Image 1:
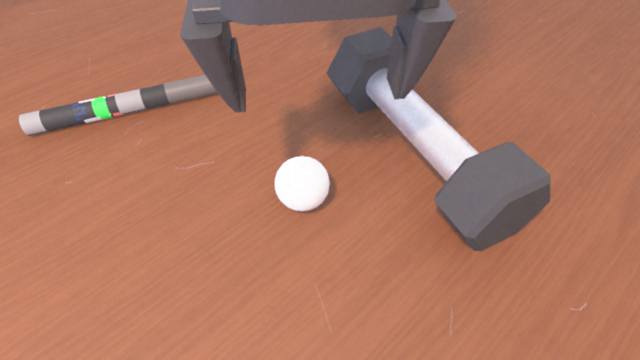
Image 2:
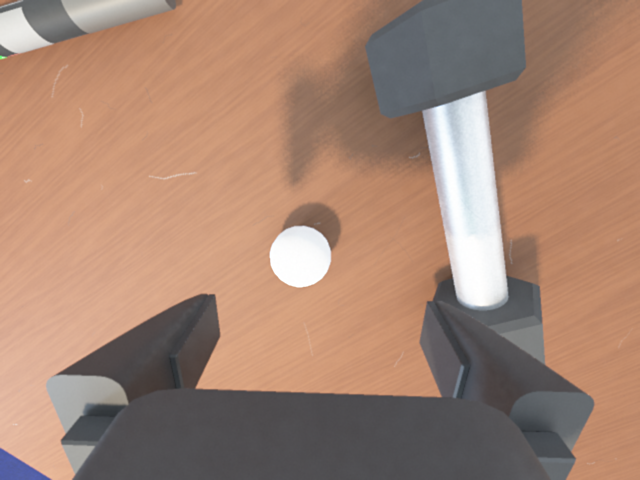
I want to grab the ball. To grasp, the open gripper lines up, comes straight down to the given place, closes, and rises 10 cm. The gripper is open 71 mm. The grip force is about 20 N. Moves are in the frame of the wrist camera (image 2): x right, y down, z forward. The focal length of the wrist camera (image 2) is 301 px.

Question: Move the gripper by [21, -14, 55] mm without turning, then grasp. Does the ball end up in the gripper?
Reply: No.

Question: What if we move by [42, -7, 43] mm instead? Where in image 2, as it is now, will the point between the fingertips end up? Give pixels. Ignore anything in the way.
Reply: [406, 281]

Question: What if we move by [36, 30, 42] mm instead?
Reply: [393, 357]

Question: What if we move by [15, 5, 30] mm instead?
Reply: [353, 311]

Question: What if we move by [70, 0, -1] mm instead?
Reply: [523, 319]
